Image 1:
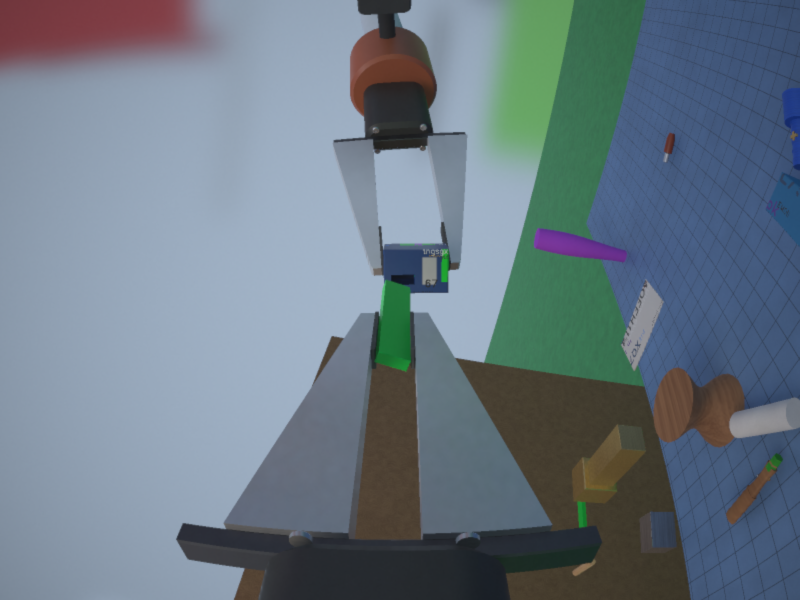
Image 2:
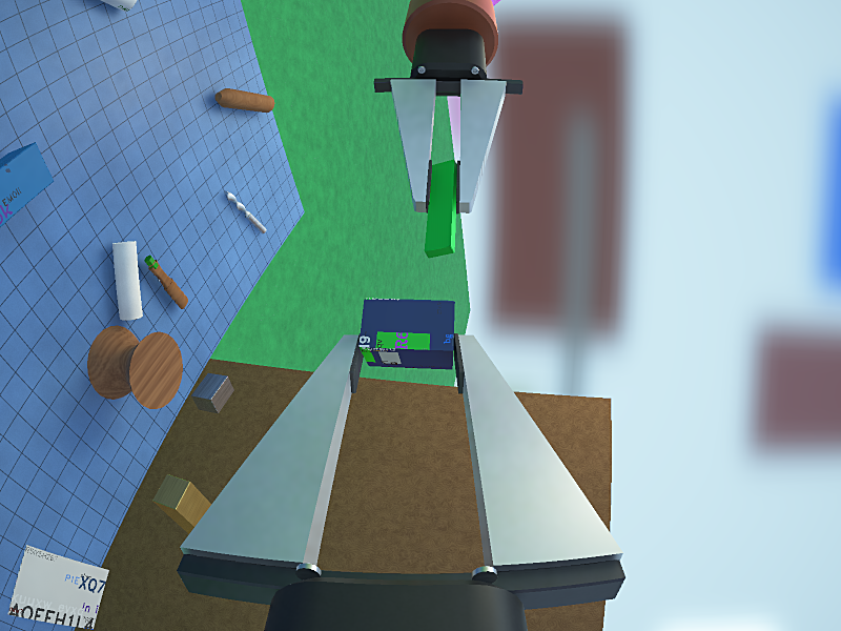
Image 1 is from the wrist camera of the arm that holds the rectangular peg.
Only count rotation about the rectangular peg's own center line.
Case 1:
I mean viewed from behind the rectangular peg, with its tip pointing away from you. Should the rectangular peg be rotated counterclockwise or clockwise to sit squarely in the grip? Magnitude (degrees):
20° counterclockwise
